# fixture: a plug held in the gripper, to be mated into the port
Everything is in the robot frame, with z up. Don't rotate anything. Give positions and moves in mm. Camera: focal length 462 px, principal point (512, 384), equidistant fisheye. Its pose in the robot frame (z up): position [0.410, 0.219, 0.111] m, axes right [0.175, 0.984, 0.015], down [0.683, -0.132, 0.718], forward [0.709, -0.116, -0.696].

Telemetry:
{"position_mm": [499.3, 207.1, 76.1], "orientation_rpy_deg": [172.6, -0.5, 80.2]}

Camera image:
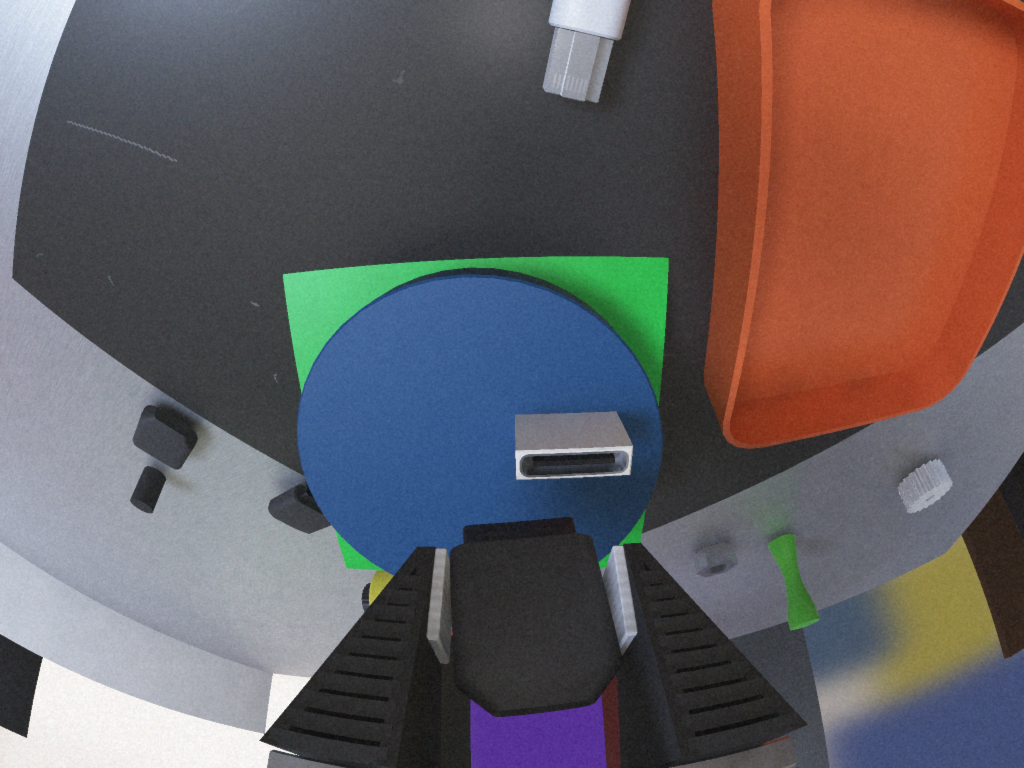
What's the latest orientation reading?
[172.6, -0.5, 80.2]
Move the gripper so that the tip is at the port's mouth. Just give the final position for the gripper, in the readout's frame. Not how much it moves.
[498.9, 221.0, 61.5]
